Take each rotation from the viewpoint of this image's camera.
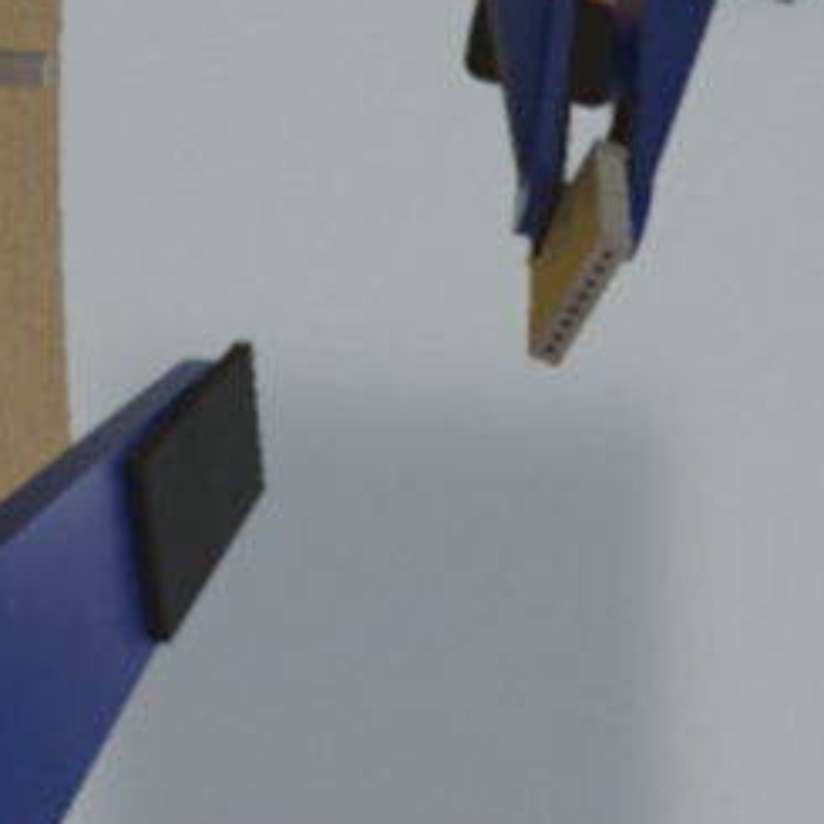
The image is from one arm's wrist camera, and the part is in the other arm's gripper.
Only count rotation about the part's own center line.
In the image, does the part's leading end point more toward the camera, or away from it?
Toward
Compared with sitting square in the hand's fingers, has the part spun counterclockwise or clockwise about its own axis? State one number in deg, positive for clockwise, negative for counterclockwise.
11
